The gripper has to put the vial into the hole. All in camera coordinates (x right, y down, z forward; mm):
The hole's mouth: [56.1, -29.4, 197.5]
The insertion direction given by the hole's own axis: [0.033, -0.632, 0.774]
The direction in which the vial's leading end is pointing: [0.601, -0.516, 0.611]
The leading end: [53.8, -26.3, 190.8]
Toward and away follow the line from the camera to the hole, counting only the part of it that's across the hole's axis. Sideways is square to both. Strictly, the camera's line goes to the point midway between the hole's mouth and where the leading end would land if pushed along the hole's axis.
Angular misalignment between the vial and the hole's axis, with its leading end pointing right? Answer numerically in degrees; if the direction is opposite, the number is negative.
31
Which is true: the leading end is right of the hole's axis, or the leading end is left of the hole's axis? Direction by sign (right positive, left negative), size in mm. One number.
-1.0
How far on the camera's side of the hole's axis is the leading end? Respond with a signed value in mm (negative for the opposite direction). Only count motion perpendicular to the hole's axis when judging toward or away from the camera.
2.6
